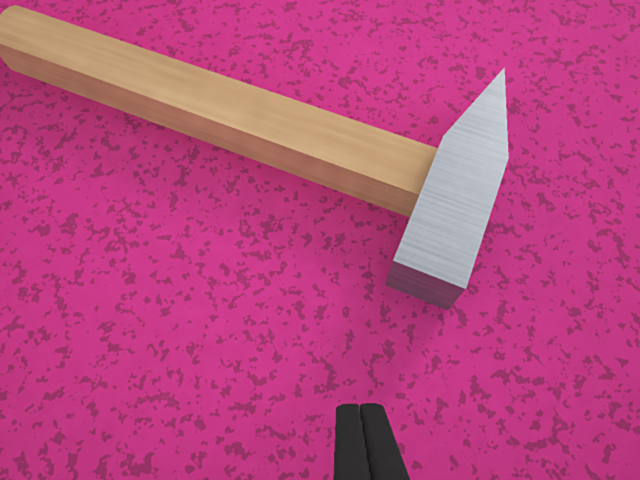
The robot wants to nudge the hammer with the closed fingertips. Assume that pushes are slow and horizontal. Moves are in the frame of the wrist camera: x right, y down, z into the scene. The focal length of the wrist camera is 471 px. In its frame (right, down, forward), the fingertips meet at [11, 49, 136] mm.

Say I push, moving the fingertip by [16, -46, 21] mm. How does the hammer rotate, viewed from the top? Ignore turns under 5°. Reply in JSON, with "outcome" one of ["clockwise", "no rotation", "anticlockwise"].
{"outcome": "no rotation"}
